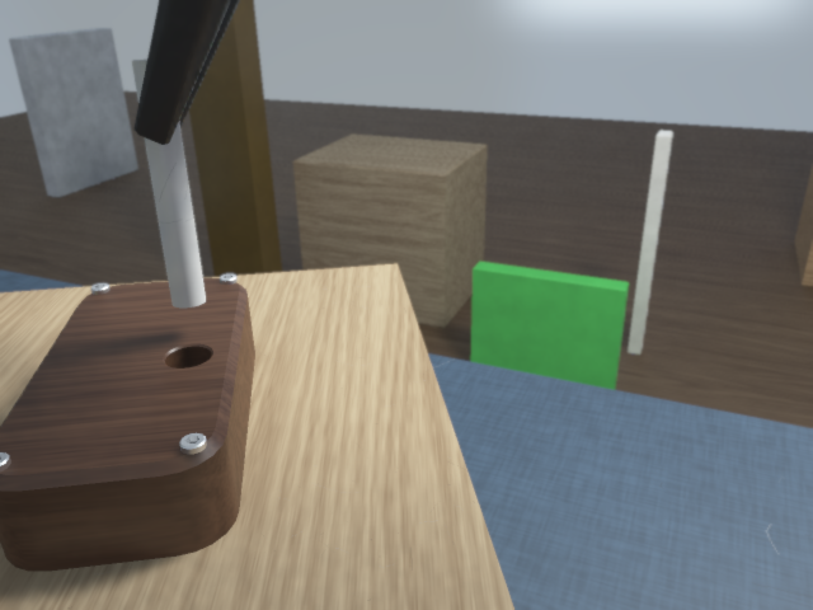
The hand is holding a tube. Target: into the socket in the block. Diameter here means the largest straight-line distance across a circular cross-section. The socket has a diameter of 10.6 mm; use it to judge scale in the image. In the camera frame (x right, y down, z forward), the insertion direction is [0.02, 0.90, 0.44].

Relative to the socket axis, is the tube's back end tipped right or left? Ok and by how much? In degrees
1° right

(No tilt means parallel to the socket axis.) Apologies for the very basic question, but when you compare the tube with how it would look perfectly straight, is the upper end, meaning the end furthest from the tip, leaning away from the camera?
Yes

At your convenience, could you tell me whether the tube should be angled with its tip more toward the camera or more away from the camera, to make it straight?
Away

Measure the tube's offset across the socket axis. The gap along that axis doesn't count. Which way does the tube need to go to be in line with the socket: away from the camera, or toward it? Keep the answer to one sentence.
It needs to go toward the camera.
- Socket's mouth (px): (188, 355)
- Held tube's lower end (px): (189, 302)
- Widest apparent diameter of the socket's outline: 47 px
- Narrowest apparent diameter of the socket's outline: 21 px
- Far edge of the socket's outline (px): (186, 345)
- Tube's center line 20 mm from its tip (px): (176, 222)
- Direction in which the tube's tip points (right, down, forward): [0.04, 0.93, 0.35]
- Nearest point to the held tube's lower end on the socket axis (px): (182, 323)
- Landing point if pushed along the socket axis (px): (194, 332)
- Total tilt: 5°
